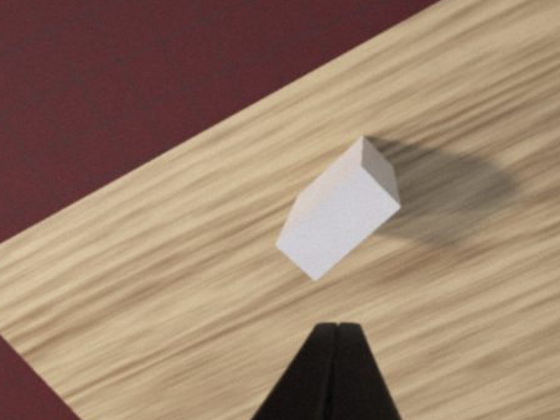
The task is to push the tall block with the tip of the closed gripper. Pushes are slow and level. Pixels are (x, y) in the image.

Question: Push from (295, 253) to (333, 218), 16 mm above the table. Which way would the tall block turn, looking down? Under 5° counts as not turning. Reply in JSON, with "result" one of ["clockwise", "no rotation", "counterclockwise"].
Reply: {"result": "counterclockwise"}
